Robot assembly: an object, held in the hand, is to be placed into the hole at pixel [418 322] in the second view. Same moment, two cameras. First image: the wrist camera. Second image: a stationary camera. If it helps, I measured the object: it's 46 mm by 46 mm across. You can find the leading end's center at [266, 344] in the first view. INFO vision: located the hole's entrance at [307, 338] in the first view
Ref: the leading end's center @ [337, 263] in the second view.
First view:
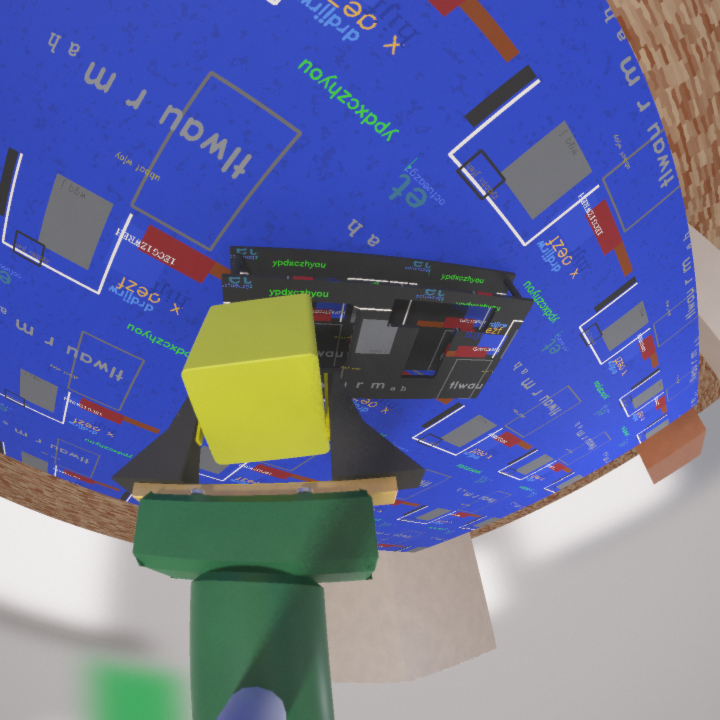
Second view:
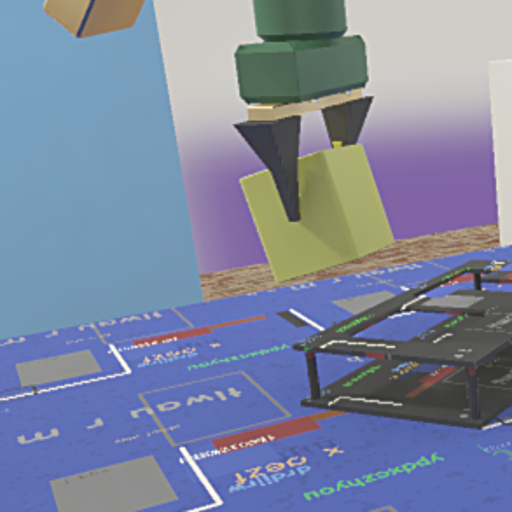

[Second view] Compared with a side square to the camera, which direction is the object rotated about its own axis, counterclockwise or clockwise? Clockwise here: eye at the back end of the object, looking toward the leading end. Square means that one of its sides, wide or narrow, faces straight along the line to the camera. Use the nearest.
Clockwise
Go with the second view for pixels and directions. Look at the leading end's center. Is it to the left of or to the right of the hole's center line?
Left
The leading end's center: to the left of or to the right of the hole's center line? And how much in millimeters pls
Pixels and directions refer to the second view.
Left, 36.3 mm
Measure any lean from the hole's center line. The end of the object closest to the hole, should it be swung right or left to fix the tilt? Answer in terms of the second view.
It should be swung left.
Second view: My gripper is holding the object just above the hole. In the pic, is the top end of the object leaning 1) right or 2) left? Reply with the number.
2
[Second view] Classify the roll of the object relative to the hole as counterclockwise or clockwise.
Counterclockwise
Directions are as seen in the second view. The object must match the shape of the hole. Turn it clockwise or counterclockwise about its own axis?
Clockwise
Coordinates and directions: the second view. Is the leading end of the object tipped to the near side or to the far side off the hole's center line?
Near side
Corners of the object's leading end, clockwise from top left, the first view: [209, 306], [309, 293], [319, 377], [231, 388]
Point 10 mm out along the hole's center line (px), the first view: [307, 351]
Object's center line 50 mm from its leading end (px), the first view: [259, 415]
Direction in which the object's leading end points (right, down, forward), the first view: [-0.16, -0.53, 0.83]
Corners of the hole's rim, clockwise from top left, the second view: [344, 334], [401, 305], [489, 311], [437, 342]
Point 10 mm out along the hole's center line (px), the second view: [416, 303]
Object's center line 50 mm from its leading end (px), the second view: [302, 163]
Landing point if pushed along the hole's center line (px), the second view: [345, 331]
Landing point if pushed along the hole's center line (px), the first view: [270, 298]
